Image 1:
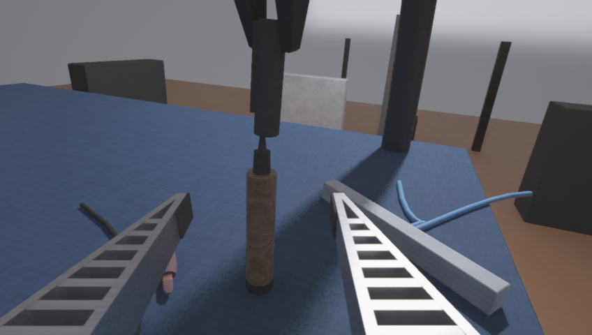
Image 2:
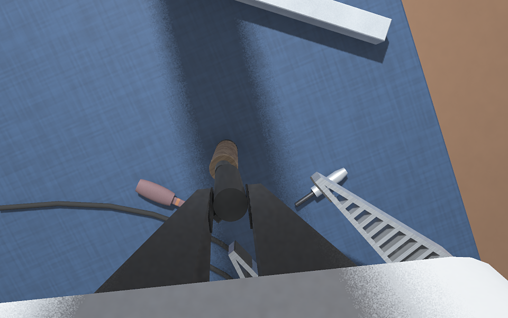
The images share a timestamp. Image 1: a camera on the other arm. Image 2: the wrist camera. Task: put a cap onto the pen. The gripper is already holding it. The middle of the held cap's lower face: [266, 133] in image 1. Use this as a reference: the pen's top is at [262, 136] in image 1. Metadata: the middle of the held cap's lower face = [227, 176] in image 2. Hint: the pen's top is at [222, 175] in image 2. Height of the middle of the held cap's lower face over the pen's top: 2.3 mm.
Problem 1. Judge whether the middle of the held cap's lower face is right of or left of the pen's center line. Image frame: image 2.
Right
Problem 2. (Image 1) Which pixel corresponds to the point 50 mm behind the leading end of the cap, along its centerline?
[272, 28]
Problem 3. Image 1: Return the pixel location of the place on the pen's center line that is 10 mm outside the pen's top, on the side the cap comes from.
[262, 117]
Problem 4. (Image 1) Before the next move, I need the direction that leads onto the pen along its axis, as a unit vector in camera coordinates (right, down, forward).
[-0.06, 0.93, 0.37]
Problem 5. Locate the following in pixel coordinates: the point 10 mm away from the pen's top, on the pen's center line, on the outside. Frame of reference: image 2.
[221, 179]
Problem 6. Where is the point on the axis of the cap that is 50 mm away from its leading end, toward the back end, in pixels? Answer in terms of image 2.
[230, 202]
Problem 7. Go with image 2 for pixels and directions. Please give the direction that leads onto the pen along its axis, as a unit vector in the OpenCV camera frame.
[-0.04, -0.17, 0.99]
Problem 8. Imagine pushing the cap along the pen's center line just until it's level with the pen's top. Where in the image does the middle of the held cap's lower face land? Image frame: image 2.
[227, 175]
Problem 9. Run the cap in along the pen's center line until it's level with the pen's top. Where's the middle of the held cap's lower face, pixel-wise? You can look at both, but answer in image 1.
[266, 137]
